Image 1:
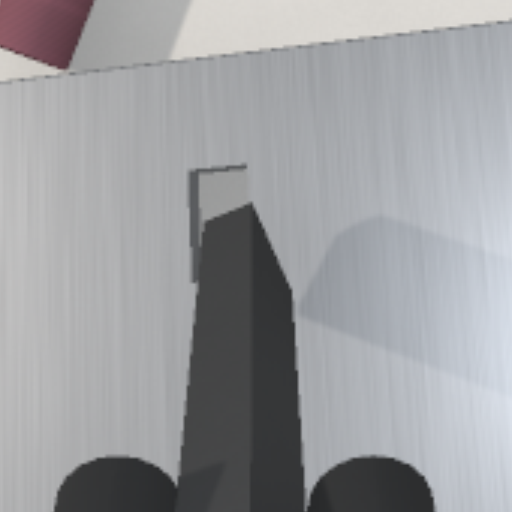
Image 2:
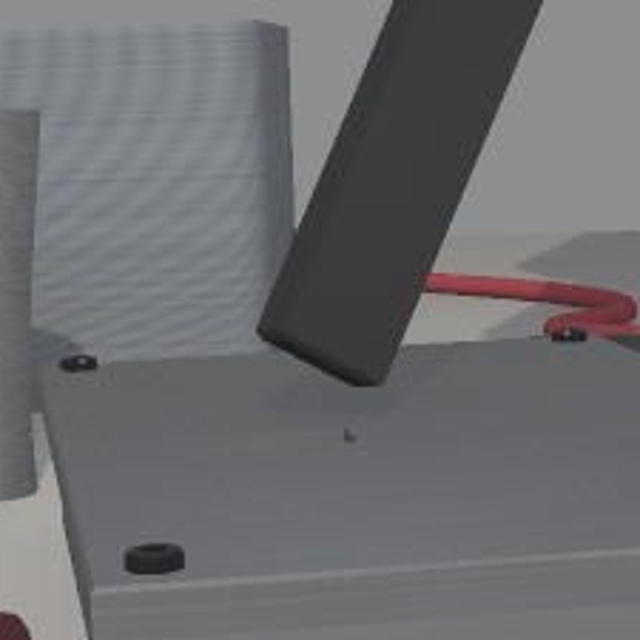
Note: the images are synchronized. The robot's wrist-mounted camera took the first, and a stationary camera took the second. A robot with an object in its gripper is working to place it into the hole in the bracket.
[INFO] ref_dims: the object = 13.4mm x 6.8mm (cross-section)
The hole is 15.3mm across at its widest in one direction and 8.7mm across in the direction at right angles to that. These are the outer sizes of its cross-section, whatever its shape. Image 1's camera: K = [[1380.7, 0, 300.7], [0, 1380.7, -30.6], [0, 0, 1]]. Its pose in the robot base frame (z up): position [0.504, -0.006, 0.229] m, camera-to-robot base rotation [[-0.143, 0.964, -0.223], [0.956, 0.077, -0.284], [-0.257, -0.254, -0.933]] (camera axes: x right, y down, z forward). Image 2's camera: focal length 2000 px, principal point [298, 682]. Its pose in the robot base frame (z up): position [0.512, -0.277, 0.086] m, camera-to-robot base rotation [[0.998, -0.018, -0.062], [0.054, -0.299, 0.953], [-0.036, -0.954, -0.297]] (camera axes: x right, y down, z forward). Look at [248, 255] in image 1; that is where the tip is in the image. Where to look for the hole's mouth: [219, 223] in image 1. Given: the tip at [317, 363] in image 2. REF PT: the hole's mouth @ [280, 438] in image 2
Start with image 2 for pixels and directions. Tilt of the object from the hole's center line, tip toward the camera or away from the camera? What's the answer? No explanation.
Toward

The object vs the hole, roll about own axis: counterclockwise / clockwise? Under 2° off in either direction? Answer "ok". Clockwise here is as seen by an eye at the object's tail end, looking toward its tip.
Counterclockwise

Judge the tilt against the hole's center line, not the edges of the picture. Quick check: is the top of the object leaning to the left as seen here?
No.

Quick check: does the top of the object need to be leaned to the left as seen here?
Yes.

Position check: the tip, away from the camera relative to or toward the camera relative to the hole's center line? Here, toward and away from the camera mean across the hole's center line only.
Away

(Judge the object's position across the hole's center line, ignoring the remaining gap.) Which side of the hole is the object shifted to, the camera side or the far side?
The far side, 6.6 mm.

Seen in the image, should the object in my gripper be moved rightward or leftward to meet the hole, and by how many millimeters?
Leftward, 4.2 mm
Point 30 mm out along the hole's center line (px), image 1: [139, 201]
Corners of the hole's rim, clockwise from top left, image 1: [187, 170], [247, 164], [252, 277], [191, 282]
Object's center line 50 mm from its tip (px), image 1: [245, 463]
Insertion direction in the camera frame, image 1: [0.26, 0.25, 0.93]
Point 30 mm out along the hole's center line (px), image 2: [268, 144]
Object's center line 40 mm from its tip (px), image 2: [458, 23]
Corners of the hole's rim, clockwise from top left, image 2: [203, 436], [344, 427], [358, 441], [213, 450]
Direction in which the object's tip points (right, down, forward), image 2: [-0.38, 0.92, -0.03]
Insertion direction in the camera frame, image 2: [0.04, 0.95, 0.30]
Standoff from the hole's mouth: 6.9 mm
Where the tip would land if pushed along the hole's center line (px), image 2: [319, 426]
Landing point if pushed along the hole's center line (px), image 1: [263, 258]

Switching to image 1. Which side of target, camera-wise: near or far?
Near.

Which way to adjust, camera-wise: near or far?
Far.
